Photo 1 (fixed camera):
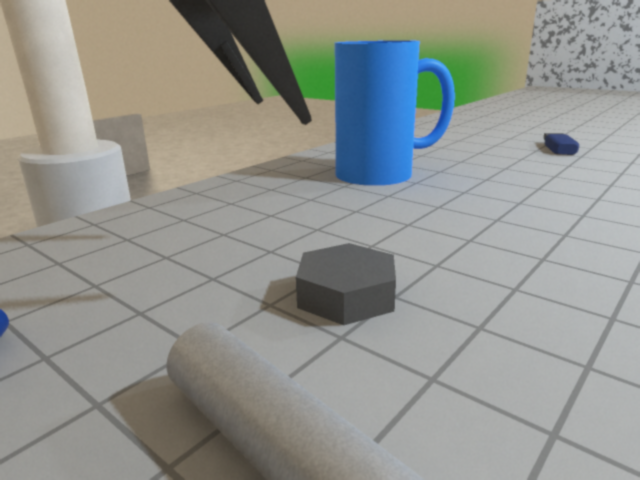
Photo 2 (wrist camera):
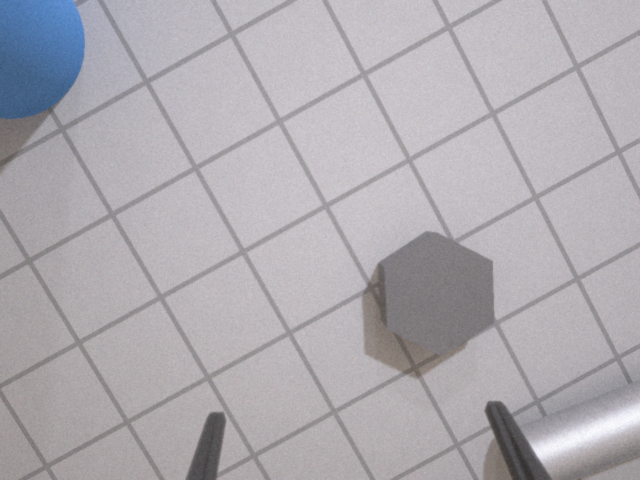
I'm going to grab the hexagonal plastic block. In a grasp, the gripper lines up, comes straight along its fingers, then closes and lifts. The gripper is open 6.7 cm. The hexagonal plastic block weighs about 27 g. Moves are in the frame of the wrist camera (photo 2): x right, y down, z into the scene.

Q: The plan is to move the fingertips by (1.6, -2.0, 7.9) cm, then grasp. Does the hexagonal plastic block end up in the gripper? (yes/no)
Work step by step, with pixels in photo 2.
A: Open fingertips: (301, 295) and (449, 290)
Their height above the table: 0.5 cm
Way in: a finger hits the hexagonal plastic block at (460, 316).
Answer: no
